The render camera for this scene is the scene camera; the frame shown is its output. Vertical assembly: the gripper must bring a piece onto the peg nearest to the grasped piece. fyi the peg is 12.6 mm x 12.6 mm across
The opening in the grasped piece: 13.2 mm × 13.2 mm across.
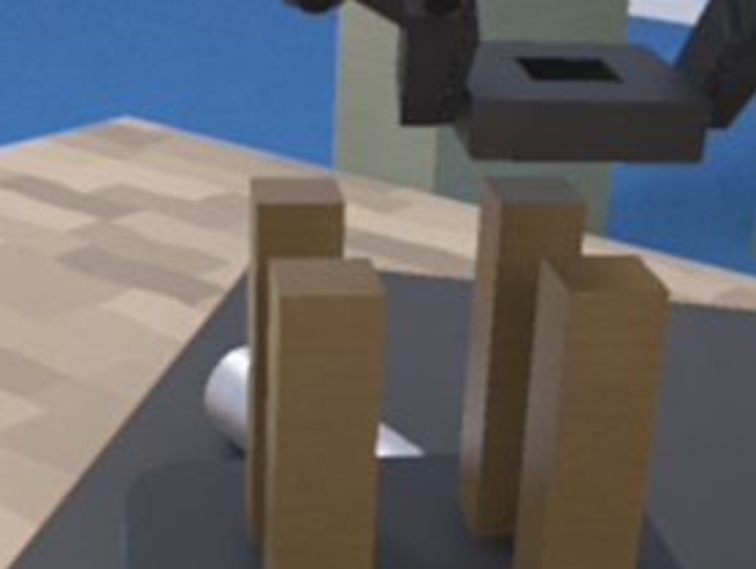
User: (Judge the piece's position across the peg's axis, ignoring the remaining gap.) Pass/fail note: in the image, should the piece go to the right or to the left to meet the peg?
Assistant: To the left

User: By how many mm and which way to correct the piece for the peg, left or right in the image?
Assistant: 3.2 mm left

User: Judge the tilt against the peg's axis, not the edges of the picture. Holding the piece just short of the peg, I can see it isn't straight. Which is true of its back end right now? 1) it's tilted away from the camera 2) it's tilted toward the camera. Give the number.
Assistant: 2
